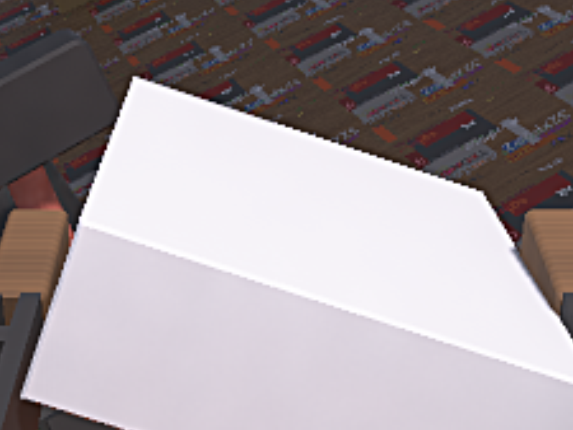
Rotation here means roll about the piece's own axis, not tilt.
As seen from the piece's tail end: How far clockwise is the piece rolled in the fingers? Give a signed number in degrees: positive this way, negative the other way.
18.9
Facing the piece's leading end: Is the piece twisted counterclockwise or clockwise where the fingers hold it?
counterclockwise
